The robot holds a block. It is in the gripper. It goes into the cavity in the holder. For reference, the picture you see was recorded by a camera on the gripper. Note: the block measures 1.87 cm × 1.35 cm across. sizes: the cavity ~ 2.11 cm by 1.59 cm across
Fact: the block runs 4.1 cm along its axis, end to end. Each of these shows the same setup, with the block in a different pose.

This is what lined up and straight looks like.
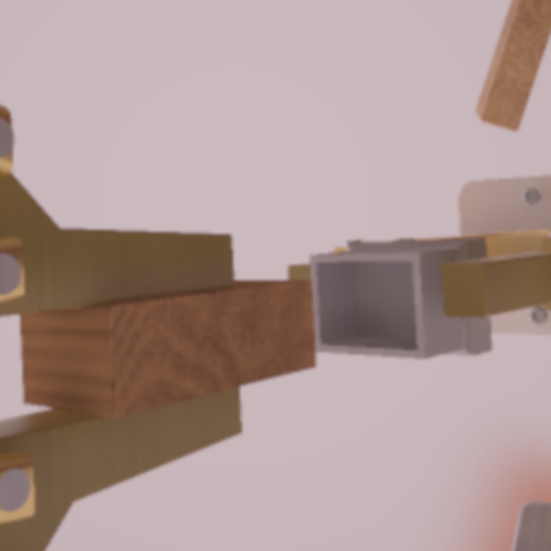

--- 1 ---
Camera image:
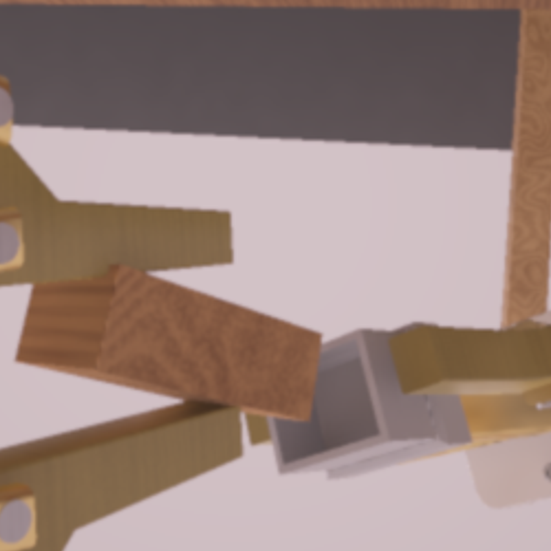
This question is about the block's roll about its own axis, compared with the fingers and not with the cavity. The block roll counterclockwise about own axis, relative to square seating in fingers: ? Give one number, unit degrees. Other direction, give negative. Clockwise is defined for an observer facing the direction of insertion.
+1

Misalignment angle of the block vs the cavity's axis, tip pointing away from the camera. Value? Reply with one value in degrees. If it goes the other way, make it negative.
-1

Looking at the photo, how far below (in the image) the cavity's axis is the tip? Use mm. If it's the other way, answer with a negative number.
-4.8

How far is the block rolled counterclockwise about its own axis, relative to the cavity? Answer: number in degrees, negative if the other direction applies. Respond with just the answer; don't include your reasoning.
-20

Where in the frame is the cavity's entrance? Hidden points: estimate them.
[318, 403]

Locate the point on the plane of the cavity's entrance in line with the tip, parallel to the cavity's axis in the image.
[321, 374]

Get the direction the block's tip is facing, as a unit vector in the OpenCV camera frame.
[0.69, 0.31, 0.66]

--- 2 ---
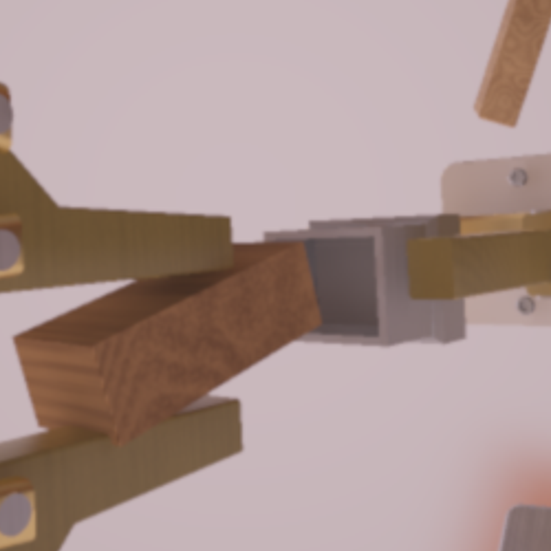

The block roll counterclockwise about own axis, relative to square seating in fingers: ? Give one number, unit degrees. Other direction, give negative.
-1

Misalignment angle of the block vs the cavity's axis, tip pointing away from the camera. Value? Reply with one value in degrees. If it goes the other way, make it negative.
-6

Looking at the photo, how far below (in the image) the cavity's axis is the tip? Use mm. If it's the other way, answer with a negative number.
-1.9

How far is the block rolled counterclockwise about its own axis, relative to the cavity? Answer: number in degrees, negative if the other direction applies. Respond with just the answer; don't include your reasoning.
0

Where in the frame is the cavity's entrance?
[322, 286]

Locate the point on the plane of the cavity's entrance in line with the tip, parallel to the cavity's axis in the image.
[302, 277]

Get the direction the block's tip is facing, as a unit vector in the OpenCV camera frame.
[0.68, -0.28, 0.68]

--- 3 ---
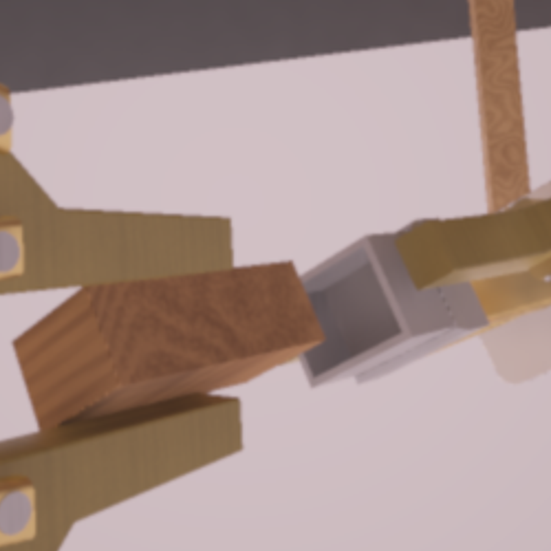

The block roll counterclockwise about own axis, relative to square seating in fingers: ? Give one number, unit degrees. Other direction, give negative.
+25

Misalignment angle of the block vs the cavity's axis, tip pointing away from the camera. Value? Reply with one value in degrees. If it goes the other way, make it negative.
0

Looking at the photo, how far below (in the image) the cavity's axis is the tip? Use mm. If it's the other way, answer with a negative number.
-0.6

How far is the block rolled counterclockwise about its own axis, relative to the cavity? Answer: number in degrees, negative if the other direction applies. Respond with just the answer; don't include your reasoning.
0

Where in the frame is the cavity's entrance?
[337, 313]

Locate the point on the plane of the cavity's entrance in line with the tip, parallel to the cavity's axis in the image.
[332, 311]

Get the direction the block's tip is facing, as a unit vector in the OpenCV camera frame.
[0.68, -0.03, 0.74]

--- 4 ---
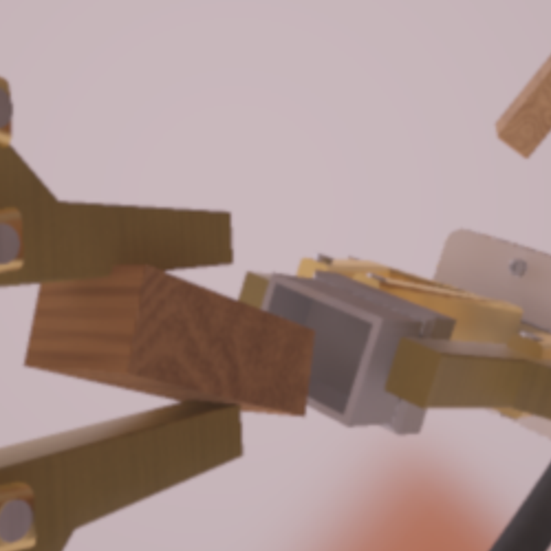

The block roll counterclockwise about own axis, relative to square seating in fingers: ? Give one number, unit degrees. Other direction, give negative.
0

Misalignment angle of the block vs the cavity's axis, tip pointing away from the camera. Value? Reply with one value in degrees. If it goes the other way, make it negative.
+3

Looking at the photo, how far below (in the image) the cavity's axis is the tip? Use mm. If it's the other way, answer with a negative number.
+4.2

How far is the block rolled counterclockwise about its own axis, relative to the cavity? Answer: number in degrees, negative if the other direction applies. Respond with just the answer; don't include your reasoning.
+19

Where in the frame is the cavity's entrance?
[308, 346]

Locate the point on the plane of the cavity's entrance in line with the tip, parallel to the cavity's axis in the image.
[301, 370]

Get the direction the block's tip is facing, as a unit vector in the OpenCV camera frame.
[0.58, 0.31, 0.76]

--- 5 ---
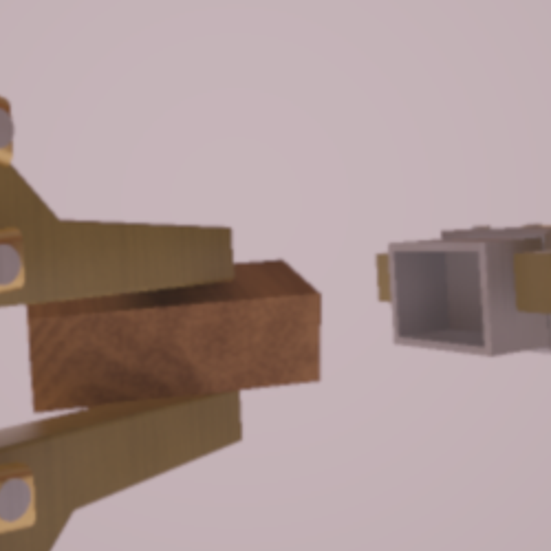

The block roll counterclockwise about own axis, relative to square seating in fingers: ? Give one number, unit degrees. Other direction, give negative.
-14

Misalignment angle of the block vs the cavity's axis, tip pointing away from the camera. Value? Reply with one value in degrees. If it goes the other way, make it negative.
-18

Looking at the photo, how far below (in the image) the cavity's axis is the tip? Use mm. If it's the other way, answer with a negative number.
+0.6

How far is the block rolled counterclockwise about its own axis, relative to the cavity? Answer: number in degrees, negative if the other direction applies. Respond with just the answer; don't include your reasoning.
-13

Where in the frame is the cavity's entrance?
[436, 296]

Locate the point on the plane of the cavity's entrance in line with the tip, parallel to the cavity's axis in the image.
[449, 298]

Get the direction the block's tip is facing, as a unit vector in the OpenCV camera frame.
[0.97, -0.06, 0.23]

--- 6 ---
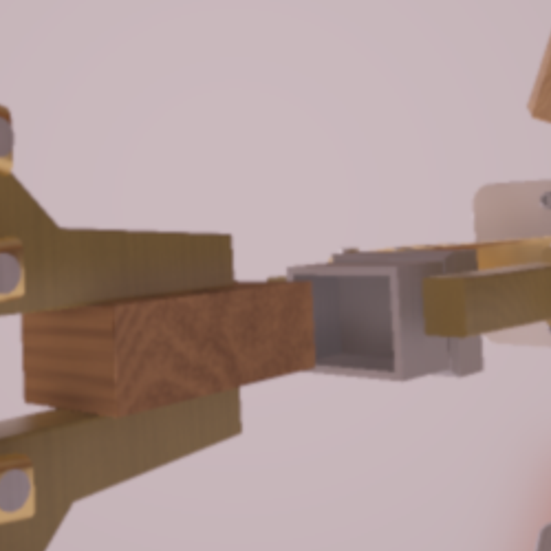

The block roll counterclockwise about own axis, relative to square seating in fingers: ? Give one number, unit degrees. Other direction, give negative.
0

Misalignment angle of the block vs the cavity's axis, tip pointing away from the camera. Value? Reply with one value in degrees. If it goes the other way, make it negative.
+4

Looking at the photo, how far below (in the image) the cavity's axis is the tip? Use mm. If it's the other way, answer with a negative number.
-1.9

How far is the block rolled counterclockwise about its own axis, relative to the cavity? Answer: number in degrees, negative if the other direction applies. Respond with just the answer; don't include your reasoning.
0

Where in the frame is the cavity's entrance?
[341, 321]

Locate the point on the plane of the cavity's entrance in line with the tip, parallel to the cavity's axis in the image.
[328, 312]

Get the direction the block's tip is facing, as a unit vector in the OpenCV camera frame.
[0.65, -0.01, 0.76]

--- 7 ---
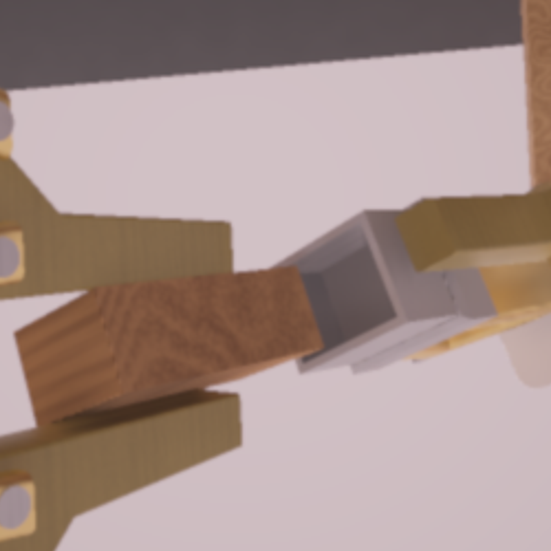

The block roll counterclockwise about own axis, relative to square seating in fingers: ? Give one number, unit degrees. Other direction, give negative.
+19

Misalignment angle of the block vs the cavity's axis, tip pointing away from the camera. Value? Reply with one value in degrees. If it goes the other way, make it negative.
+4

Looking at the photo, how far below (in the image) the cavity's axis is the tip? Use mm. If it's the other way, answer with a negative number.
+3.4

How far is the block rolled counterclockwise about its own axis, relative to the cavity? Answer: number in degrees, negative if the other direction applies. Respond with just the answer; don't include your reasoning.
-4

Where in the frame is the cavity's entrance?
[330, 295]

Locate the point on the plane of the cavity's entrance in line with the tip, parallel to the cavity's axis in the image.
[296, 320]

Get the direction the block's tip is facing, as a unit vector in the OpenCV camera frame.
[0.66, -0.02, 0.75]
